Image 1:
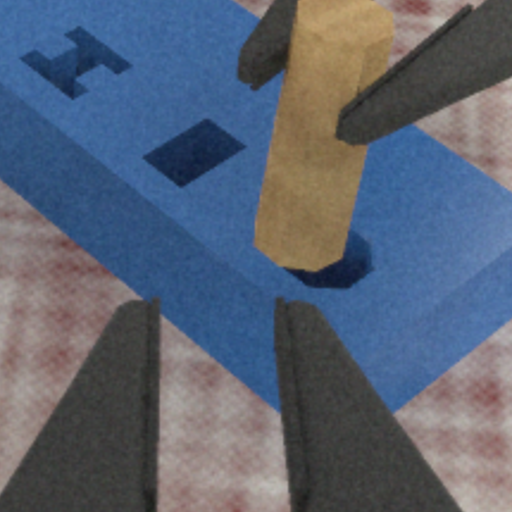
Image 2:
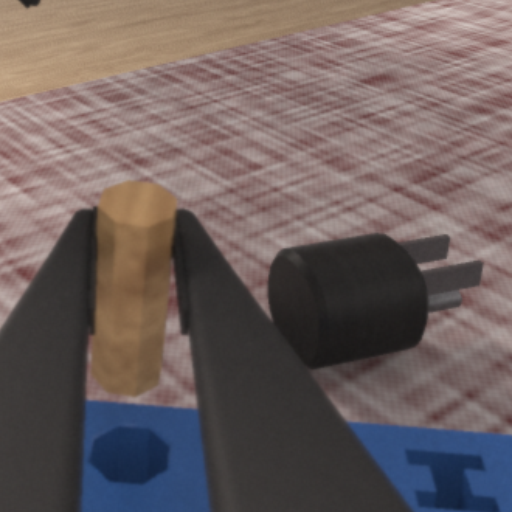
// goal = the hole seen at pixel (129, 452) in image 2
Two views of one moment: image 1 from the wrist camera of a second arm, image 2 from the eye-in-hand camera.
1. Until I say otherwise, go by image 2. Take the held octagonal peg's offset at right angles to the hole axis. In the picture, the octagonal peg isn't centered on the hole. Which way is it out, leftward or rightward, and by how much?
Leftward, 0.8 mm
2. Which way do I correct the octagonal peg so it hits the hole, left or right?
right
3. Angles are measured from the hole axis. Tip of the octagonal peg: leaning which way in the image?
Left
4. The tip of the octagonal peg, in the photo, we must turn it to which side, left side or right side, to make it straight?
right
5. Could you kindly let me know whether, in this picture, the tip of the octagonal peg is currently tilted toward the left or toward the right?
The tip is tilted toward the left.
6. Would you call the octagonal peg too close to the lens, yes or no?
No
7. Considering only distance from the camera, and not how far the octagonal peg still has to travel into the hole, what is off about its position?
It is too far from the camera
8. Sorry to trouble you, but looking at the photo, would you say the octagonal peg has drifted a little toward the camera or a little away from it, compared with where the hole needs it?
away
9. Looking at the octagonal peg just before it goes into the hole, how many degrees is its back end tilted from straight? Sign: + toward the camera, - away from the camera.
+7°
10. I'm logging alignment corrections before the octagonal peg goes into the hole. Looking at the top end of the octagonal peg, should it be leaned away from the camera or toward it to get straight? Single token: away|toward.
away
